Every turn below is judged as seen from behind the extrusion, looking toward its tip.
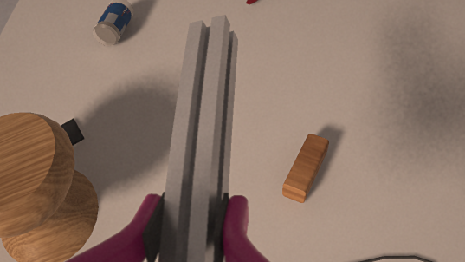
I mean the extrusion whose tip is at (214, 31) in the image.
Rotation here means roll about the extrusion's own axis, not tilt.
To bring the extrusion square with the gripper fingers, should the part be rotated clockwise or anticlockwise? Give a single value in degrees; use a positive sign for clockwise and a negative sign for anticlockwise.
15
